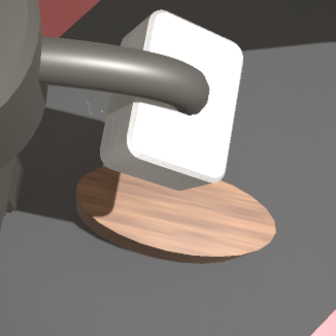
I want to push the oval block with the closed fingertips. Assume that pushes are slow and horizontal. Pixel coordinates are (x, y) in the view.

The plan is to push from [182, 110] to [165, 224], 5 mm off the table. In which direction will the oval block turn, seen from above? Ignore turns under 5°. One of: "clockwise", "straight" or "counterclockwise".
straight
